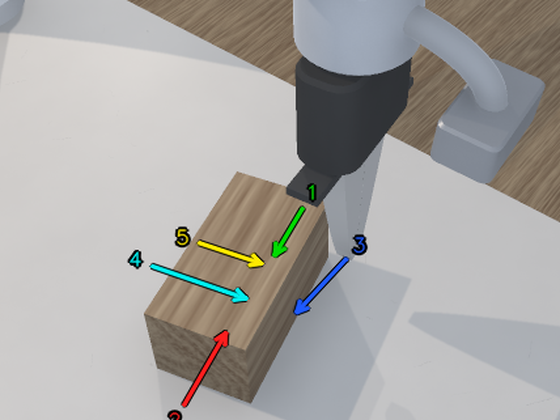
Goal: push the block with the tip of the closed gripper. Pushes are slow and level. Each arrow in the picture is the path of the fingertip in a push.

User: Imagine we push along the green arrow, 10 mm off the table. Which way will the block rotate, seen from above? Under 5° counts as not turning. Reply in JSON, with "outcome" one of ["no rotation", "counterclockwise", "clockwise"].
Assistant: {"outcome": "no rotation"}
